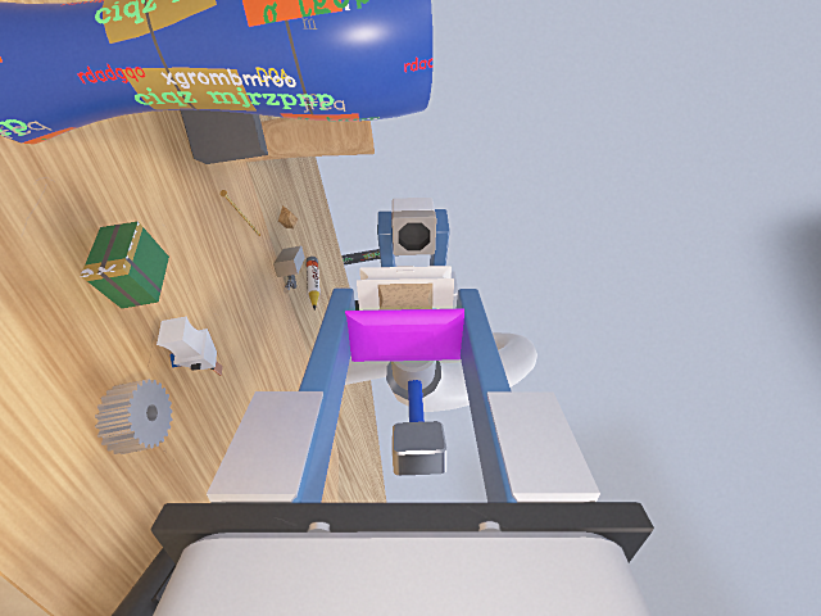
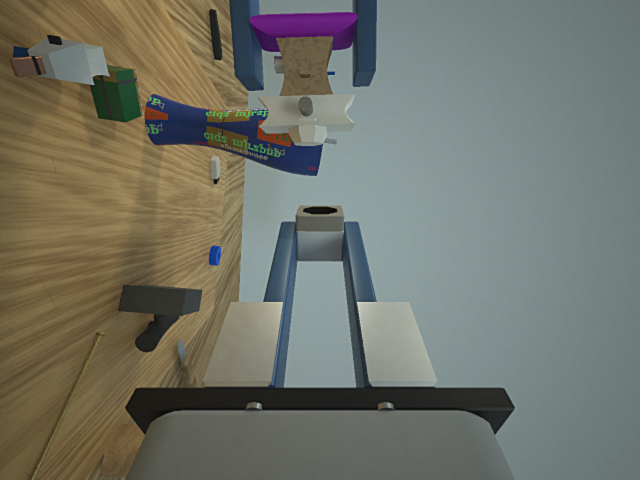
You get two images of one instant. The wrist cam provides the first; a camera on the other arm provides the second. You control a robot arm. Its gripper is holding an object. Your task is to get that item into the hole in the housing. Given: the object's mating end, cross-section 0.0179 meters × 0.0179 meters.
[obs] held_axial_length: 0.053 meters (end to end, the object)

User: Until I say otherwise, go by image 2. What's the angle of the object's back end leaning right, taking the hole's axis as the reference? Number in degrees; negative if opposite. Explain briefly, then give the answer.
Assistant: Tip at (308, 144)
50 mm back along its center line: (304, 28)
If it were straight, that would be at (307, 20)
The difference has a component of 2.9 px left
At about 2.28 px/mm, that's 2.9 / 2.28 = 1.3 mm
Its back end leans asin(1.3 / 50) = 1° that way, so its tip points right
Final answer: -1

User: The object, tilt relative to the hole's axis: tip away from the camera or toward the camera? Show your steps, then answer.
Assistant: If it were straight, the object would be seen about 89° from end-on
It's seen about 98° from end-on
Its back end leans 98 - 89 = 9° away from the camera, so its tip points toward the camera
Final answer: Toward

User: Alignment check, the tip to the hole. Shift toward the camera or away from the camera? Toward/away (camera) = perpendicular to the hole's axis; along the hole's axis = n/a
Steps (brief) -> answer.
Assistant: Image 2: tip at (308, 144), hole at (320, 210)
Image 1: tip at (405, 278), hole at (414, 237)
Let g be the gap along the axis, d the offset away from image 2's camera, and s the offset to the right in image 2
s ≈ -5.9 mm
In image 2 it looks 32.0 mm out along the axis: 0.97 g + 0.24 d = 32.0
In image 1 it looks 19.7 mm out along the axis: 0.51 g - 0.86 d + 0.04 s = 19.7
Solving: g = 33.8 mm, d = -3.2 mm
Final answer: Away
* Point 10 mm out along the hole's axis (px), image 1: (415, 246)
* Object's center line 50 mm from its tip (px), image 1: (405, 339)
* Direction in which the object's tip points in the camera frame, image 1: [-0.01, -0.54, 0.84]
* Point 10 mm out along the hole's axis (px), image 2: (320, 191)
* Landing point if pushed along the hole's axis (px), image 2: (309, 211)
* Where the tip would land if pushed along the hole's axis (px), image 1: (404, 242)

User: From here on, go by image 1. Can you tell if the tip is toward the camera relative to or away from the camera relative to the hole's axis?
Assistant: Away

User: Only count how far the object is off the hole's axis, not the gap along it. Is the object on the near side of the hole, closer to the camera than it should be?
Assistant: No
